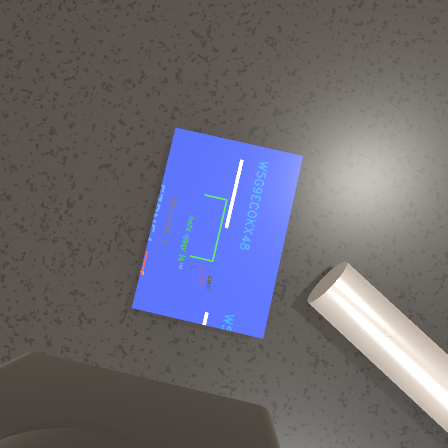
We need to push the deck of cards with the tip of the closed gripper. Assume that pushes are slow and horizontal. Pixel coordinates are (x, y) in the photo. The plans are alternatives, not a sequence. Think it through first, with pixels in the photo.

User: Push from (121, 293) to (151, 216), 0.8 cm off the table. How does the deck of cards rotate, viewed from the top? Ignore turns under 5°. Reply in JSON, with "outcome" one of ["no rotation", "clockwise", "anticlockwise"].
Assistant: Center of mass: (218, 232)
Looking along the push, its line passes 3.3 cm left of the center of mass.
The fingertip meets that side 82° from head-on, so it slides along it, and the force ends up near the center of mass.
Answer: {"outcome": "no rotation"}

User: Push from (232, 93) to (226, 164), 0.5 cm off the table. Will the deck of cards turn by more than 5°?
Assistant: Center of mass: (218, 232)
The line of the push goes through the center of mass.
That leaves almost no lever to turn it.
Answer: No.

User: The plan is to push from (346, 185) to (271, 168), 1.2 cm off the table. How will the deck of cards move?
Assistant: Center of mass: (218, 232)
Looking along the push, its line passes 3.5 cm right of the center of mass.
Pushing on the right turns it counterclockwise.
Answer: It slides, and turns counterclockwise by about 15° (seen from above).
